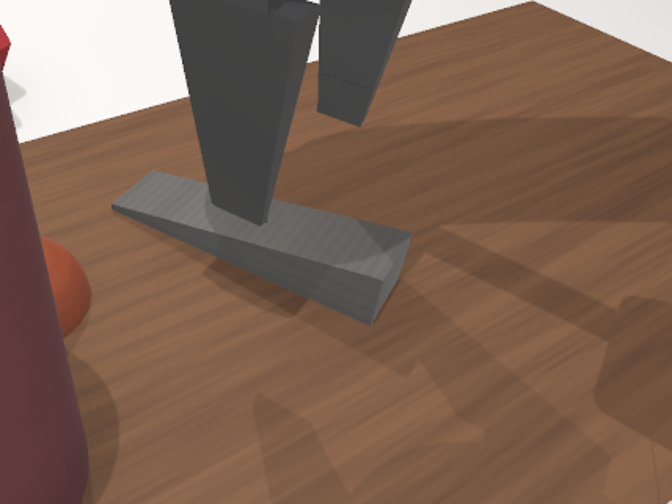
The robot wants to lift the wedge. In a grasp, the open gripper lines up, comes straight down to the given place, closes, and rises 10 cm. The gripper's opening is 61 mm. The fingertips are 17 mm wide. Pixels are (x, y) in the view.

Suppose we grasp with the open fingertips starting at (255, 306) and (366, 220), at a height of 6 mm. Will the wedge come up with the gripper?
Yes.
